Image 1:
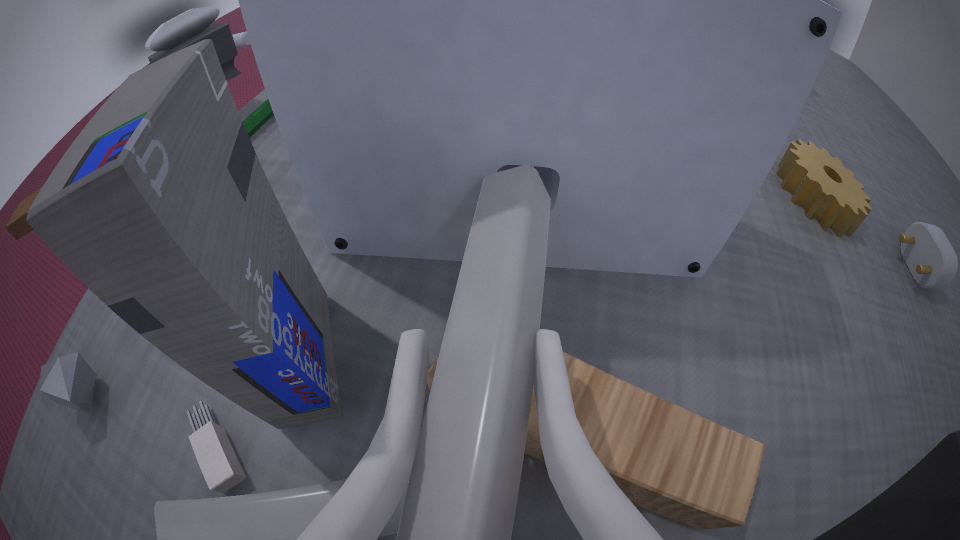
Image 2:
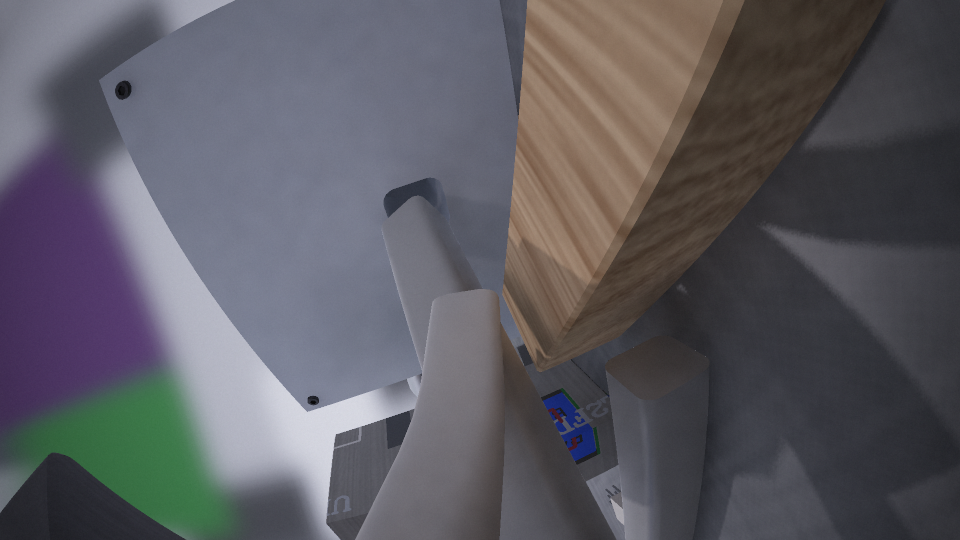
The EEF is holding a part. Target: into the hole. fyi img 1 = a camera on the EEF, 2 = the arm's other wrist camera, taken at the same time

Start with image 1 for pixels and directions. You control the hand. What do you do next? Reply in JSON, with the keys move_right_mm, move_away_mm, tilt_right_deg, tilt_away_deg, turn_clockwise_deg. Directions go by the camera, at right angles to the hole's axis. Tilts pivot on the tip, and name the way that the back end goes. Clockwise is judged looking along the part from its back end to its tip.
{"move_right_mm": 2.1, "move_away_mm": 2.0, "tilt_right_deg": 5, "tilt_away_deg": 0, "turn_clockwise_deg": 27}

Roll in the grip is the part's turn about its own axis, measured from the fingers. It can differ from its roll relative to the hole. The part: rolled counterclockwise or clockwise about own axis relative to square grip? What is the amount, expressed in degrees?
counterclockwise, 27°

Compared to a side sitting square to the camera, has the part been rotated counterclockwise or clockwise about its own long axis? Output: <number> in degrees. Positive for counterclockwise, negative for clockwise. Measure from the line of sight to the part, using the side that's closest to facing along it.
30
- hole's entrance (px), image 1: (526, 190)
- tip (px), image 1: (517, 191)
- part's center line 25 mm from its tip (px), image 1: (502, 281)
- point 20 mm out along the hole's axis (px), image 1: (526, 257)
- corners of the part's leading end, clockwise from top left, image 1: (479, 177), (533, 162), (553, 205), (503, 216)
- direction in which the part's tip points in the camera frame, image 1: [0.17, -0.79, 0.59]
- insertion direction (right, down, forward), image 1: [0.08, -0.80, 0.59]
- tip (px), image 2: (414, 225)
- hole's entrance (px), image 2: (417, 210)
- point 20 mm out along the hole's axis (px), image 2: (437, 253)
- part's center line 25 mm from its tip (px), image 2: (443, 296)
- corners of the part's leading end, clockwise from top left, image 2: (376, 228), (417, 191), (451, 223), (412, 256)
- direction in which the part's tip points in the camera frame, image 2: [-0.34, -0.62, 0.71]
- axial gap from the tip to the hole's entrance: 2.6 mm
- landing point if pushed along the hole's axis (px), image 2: (412, 220)
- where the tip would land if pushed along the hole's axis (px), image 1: (517, 183)

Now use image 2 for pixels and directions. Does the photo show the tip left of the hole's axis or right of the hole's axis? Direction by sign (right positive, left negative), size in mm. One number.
-2.1
